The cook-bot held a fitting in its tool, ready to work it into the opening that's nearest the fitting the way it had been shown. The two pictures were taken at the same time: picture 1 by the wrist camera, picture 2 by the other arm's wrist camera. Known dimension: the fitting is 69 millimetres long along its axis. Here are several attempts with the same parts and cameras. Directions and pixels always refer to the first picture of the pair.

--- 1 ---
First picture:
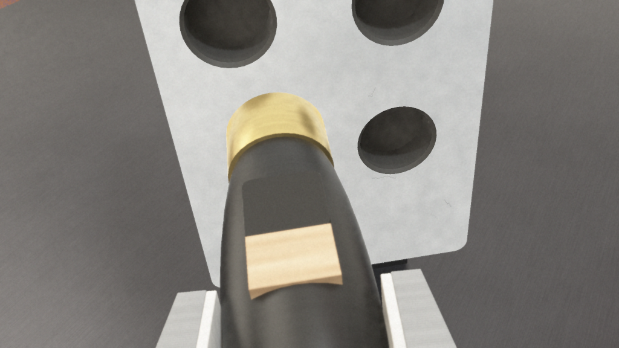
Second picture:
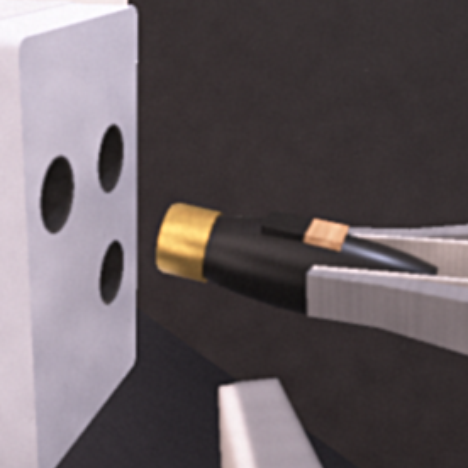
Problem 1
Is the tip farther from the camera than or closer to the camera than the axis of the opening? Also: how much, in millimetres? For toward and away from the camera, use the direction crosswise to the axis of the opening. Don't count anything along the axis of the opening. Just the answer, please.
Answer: Farther, 10 mm

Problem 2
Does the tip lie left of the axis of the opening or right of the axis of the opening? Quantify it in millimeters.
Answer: Right, 7 mm
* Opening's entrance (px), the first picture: [228, 24]

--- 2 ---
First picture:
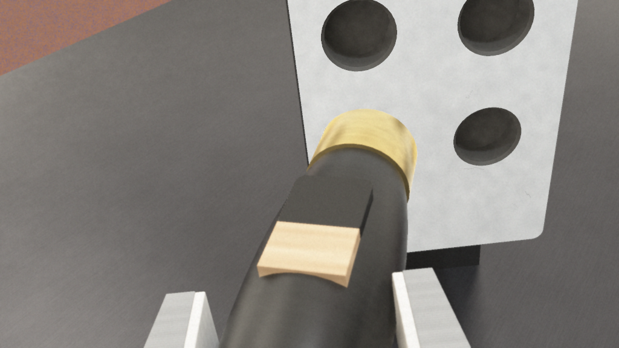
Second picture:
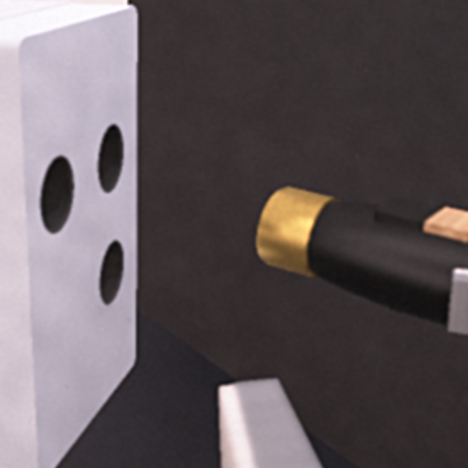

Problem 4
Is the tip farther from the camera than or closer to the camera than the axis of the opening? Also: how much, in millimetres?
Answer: Closer, 2 mm

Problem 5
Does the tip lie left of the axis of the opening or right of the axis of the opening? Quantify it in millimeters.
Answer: Left, 4 mm
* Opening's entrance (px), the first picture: [359, 36]

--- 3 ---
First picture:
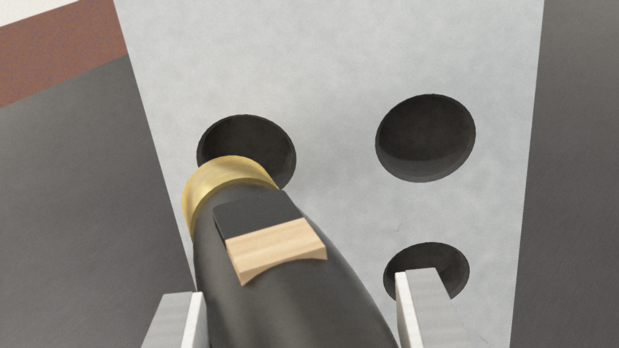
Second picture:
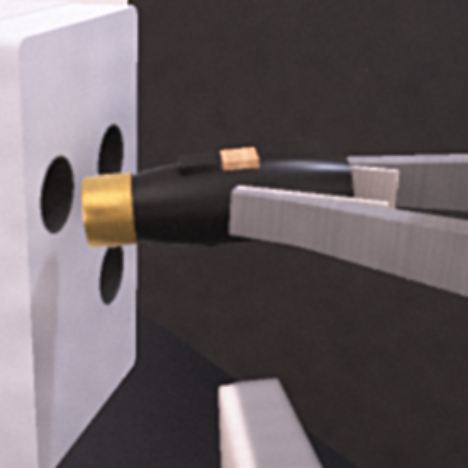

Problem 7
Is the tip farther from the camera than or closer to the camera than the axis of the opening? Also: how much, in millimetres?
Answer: Farther, 4 mm

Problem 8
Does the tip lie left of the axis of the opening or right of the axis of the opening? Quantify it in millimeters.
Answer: Left, 3 mm
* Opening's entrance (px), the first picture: [246, 159]
